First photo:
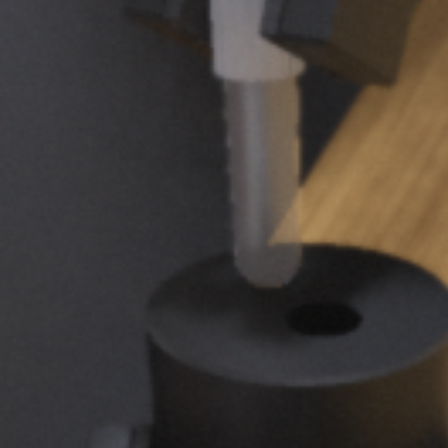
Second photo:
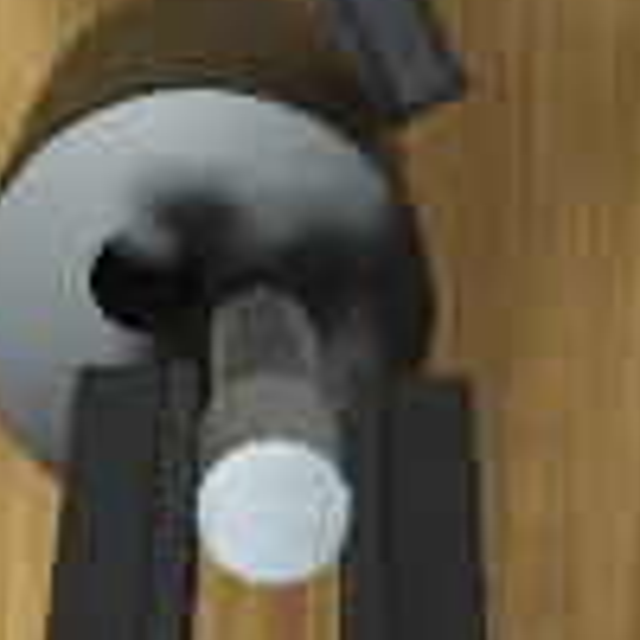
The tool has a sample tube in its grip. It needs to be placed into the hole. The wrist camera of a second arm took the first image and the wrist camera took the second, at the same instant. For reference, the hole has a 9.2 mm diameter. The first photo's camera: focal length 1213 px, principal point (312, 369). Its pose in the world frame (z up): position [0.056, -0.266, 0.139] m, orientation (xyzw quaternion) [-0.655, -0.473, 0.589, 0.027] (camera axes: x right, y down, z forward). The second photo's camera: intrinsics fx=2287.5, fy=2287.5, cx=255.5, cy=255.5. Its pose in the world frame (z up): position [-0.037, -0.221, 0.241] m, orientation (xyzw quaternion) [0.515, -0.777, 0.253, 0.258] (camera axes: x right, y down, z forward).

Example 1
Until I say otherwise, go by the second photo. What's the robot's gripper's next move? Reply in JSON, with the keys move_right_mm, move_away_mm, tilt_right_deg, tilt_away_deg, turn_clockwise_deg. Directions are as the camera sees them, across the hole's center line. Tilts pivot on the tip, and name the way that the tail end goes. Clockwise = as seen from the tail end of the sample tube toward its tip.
{"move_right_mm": -9.5, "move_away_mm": -2.6, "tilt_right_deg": -1, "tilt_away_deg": 0, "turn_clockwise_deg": 0}
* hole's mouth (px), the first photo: (323, 319)
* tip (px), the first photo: (269, 284)
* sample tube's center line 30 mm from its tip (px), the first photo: (258, 36)
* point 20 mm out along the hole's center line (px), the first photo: (323, 156)
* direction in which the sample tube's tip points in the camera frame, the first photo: [0.03, 0.88, 0.47]
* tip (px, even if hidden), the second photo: (260, 324)
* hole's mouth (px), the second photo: (146, 280)
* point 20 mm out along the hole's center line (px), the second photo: (132, 361)
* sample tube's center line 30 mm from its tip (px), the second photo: (270, 460)
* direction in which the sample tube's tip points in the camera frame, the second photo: [-0.02, -0.28, 0.96]
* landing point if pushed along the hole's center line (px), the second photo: (260, 320)
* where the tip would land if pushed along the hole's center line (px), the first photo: (270, 292)
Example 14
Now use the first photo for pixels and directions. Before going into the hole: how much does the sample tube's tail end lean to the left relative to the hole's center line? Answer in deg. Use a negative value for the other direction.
1
